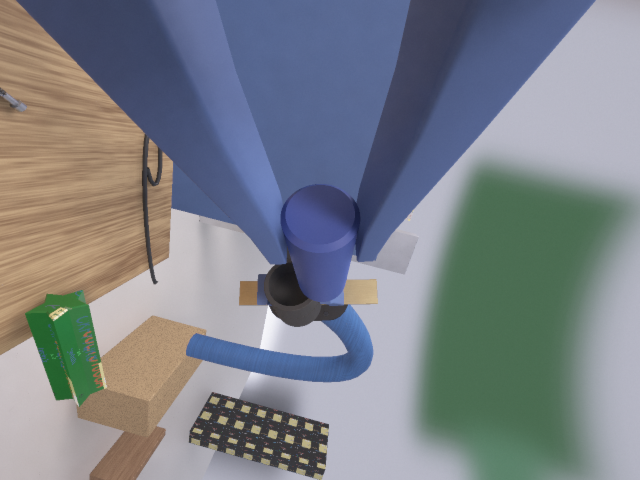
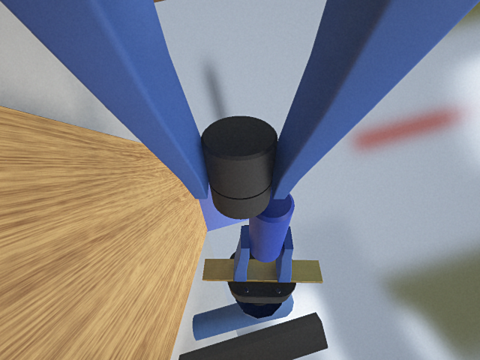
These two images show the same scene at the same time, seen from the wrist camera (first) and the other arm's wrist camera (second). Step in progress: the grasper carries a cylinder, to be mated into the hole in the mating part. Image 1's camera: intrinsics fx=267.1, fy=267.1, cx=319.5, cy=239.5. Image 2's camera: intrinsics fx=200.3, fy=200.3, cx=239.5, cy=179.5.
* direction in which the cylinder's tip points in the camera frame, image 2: [-0.04, -0.64, -0.77]
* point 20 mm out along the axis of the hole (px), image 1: x=286, y=269
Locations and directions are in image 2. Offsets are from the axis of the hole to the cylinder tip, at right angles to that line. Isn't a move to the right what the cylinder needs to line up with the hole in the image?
No
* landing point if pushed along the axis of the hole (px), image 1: x=322, y=282
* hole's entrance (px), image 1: x=291, y=283
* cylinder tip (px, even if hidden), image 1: x=322, y=279
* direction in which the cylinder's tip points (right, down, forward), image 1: [0.02, 0.44, 0.90]
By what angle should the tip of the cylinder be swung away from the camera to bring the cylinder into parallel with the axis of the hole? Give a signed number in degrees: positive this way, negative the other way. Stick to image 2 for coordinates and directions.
4.3
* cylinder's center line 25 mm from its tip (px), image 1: x=321, y=263
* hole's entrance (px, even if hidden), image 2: x=240, y=195
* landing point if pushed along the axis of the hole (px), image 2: x=272, y=195
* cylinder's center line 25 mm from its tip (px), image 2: x=268, y=221
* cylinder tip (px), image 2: x=271, y=200
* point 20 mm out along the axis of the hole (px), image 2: x=241, y=215
